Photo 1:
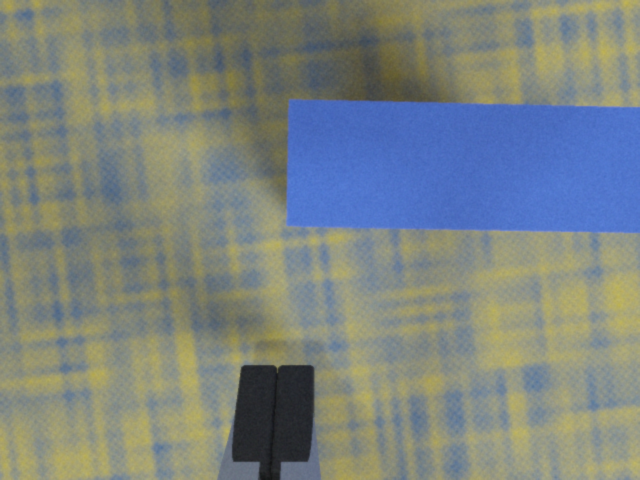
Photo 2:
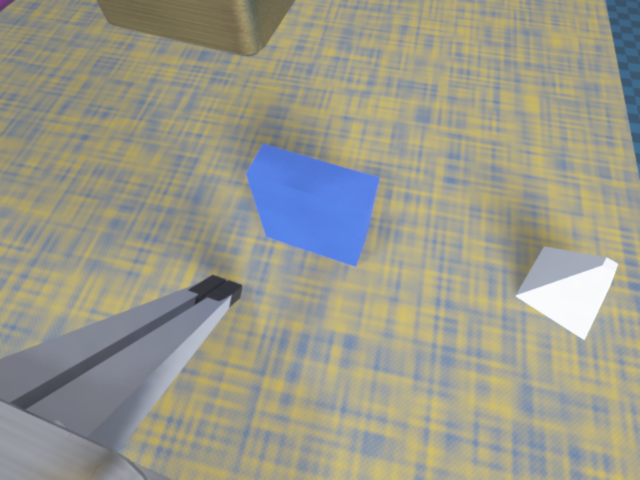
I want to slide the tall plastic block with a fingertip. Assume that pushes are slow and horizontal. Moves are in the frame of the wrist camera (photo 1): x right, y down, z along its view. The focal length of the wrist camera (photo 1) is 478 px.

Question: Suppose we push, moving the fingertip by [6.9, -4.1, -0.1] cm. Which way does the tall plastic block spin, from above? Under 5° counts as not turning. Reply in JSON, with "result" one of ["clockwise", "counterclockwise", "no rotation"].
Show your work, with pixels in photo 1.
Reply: The push goes from [278, 373] to [543, 216].
In photo 1, it goes mostly right.
The center of mass is at [430, 185]. Projected to the push's height, it's at [409, 193].
The push's line passes below the center of mass.
Pushing right, below the center of mass, turns it counterclockwise.
Answer: {"result": "counterclockwise"}
